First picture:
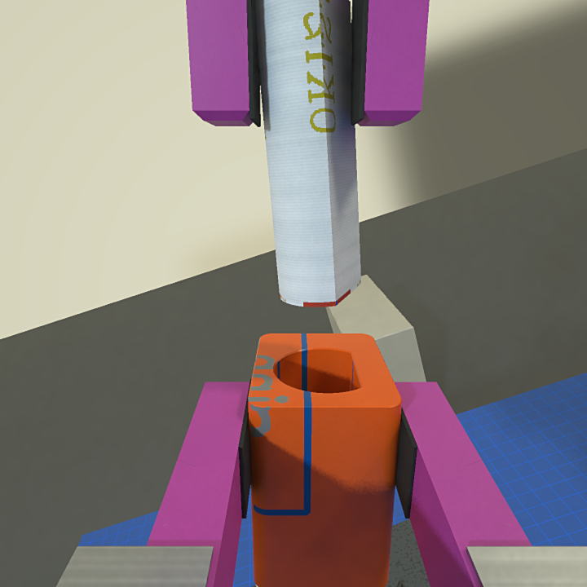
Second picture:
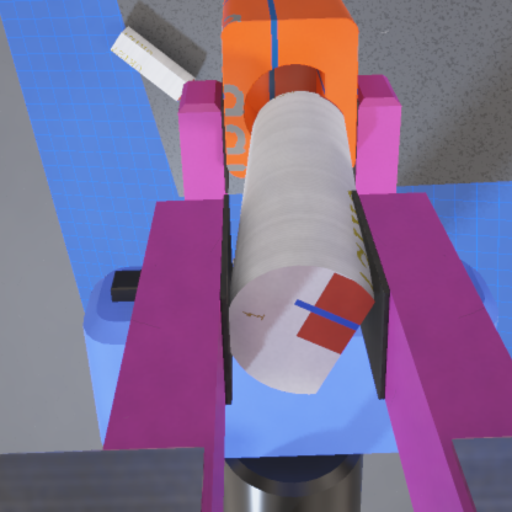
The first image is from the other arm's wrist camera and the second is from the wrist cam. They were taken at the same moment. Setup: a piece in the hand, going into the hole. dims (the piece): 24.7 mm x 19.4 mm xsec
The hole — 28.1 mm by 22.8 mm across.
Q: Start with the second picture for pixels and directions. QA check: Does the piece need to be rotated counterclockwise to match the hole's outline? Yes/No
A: Yes
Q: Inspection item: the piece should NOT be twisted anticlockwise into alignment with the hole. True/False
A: False
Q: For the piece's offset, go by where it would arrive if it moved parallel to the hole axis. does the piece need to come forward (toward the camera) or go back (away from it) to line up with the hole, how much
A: back, 2.2 mm
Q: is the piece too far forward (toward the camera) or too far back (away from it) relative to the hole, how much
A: too far forward, 2.2 mm
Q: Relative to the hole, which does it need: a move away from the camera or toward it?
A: away
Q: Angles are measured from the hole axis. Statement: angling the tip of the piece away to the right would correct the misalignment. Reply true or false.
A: false
